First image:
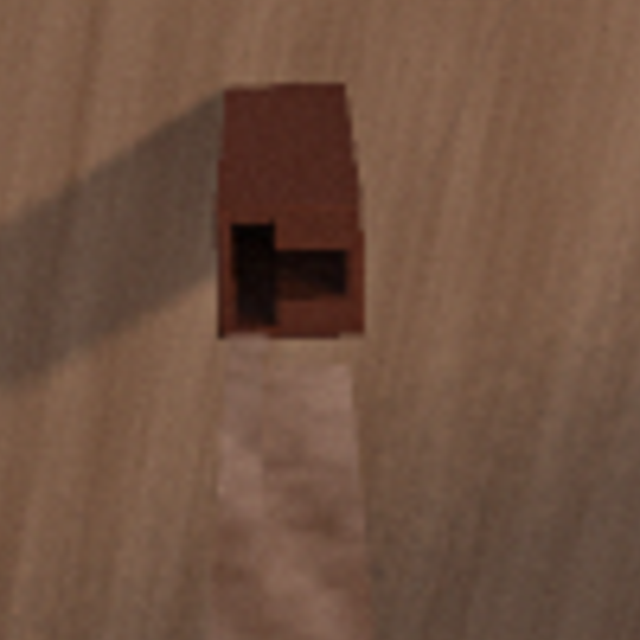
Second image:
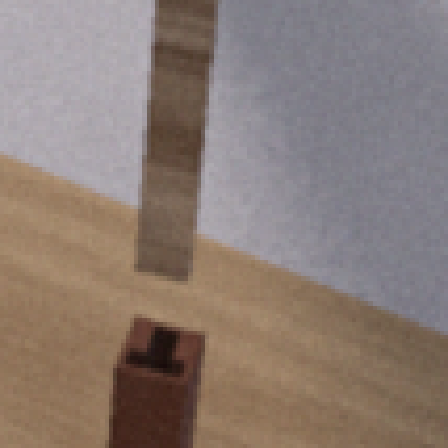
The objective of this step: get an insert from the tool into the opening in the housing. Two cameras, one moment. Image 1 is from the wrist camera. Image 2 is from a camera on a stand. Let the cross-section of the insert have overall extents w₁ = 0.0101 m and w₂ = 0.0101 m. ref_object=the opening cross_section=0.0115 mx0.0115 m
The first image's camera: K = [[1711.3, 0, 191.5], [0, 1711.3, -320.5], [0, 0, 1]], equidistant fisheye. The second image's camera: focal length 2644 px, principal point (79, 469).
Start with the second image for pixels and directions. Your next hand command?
It's lined up and straight, so guide it straight in.
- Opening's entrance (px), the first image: (290, 275)
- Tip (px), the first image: (289, 383)
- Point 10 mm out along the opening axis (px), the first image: (291, 315)
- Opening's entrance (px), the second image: (160, 349)
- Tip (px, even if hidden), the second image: (167, 260)
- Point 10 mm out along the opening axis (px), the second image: (164, 315)
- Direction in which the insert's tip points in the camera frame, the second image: [-0.04, 0.62, 0.78]
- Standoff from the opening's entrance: 25.4 mm
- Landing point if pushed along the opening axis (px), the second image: (158, 350)
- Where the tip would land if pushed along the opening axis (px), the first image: (287, 271)
